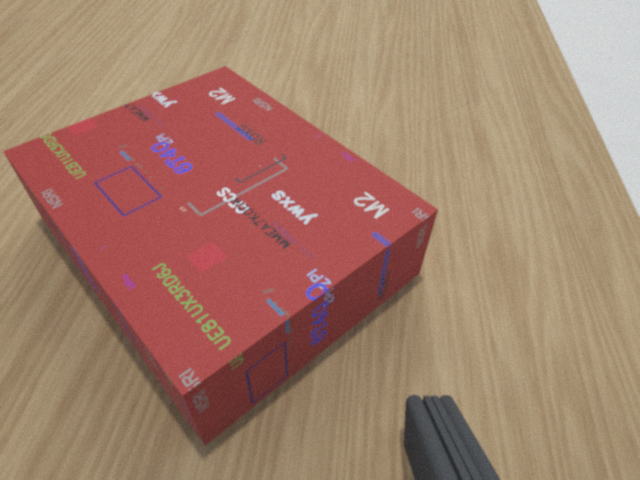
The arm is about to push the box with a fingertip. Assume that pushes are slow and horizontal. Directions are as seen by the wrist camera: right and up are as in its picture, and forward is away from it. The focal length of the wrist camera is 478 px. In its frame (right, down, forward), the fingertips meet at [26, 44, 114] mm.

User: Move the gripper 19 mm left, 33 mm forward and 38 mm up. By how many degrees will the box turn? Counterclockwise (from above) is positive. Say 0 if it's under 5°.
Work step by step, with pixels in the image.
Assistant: The push goes from [428, 423] to [341, 259].
In the image, it goes mostly up.
The center of mass is at [217, 214]. Projected to the push's height, it's at [219, 223].
The push's line passes right of the center of mass.
Pushing up, right of the center of mass, turns it counterclockwise.
Answer: 11
